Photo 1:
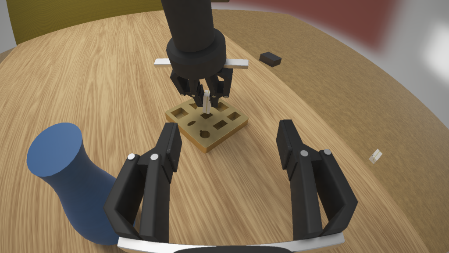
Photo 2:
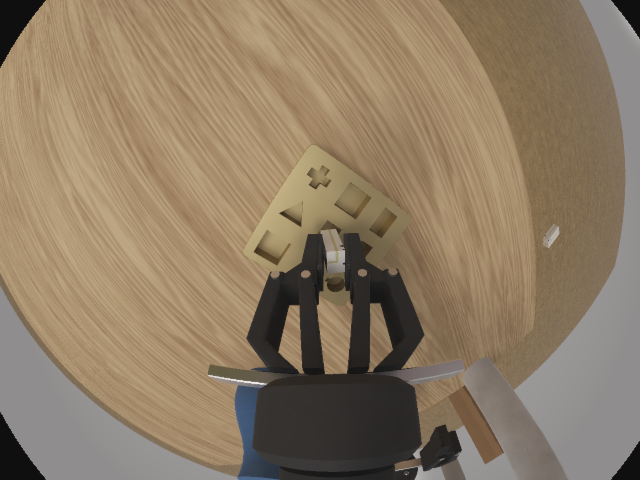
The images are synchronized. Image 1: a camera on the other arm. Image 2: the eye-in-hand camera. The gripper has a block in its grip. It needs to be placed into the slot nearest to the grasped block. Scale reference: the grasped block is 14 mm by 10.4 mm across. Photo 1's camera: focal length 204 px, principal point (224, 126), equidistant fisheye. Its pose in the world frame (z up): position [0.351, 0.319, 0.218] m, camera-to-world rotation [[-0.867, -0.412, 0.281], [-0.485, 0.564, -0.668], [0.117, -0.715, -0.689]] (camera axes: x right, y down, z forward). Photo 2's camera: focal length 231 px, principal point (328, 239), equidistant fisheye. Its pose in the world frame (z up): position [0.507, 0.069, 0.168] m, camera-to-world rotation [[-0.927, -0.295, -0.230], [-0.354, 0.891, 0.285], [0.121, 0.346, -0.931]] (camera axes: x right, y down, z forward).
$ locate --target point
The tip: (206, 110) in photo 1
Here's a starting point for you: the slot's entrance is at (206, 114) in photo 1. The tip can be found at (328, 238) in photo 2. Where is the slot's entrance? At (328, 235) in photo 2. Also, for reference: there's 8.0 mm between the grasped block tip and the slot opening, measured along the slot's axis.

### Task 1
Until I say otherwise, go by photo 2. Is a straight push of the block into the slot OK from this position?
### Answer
Not yet. Tilt the block's back end 4 deg closer to the camera, pivoting on its tip. Roll it 38 deg clockwise, as seen from its back end. Then push it straight in.
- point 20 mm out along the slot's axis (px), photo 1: (207, 104)
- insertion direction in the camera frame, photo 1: [-0.12, 0.72, 0.69]
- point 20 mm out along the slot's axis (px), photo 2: (332, 245)
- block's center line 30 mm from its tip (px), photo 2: (335, 260)
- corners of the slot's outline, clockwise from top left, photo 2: (327, 221), (341, 231), (328, 248), (314, 239)
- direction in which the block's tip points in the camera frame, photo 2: [-0.13, -0.40, 0.91]
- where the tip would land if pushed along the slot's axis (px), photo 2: (327, 235)
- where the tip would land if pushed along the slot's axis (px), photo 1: (206, 114)
